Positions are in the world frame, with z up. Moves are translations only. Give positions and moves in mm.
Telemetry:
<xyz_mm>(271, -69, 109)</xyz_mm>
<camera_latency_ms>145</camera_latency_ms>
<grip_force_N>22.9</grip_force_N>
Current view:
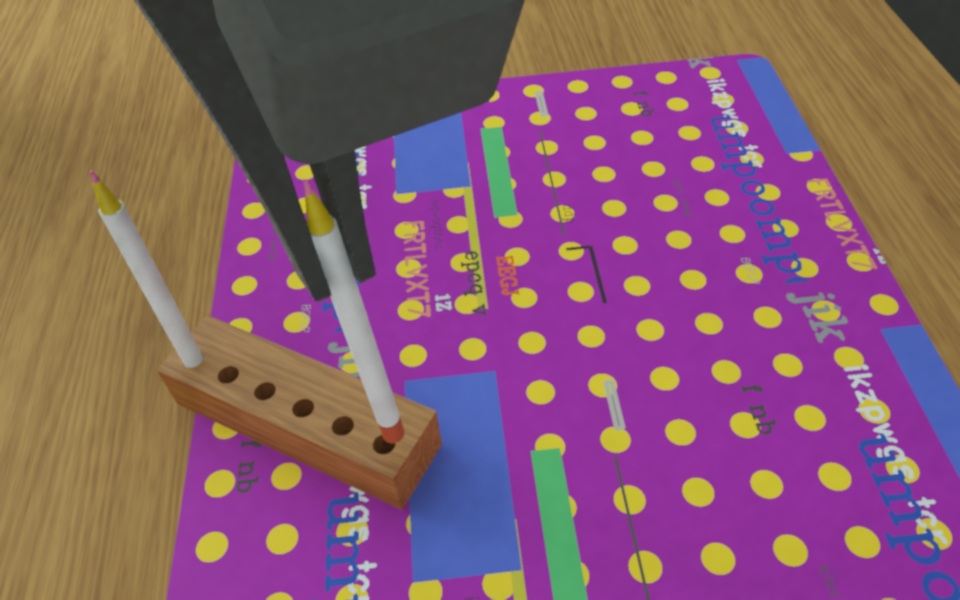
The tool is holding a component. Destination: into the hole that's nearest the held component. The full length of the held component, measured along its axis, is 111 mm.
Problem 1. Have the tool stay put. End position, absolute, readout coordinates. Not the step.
(271, -69, 109)
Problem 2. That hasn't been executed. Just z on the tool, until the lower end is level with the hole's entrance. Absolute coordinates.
(271, -69, 100)
